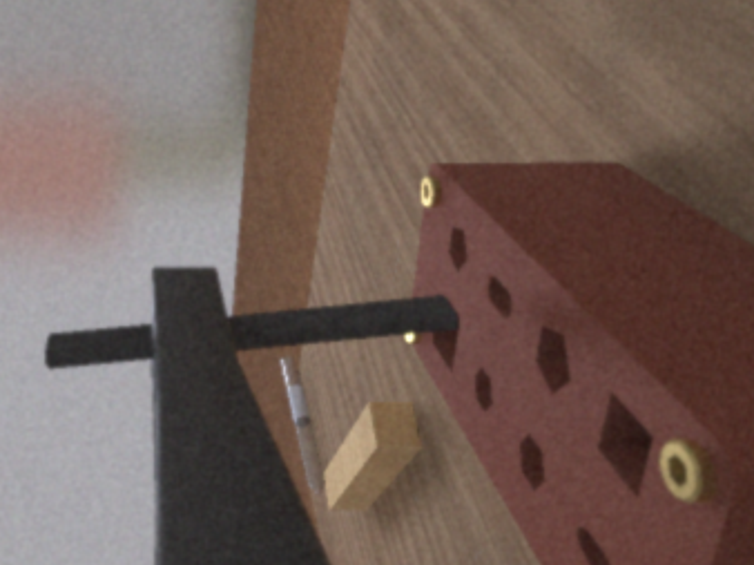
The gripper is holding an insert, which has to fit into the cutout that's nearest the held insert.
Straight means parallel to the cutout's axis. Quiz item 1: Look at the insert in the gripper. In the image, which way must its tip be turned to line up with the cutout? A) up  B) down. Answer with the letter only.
B

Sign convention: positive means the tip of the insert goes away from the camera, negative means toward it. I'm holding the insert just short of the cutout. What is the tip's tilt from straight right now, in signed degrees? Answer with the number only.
-3

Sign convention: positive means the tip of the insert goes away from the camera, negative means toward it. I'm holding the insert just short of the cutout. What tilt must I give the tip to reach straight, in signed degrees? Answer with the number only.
3

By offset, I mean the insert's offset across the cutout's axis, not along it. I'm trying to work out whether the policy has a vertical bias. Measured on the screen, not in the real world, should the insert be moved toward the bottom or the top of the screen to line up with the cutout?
Top

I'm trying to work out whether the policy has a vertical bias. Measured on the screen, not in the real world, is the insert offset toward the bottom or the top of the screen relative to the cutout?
Bottom

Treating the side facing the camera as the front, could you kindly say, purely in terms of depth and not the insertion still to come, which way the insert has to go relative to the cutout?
Toward the front
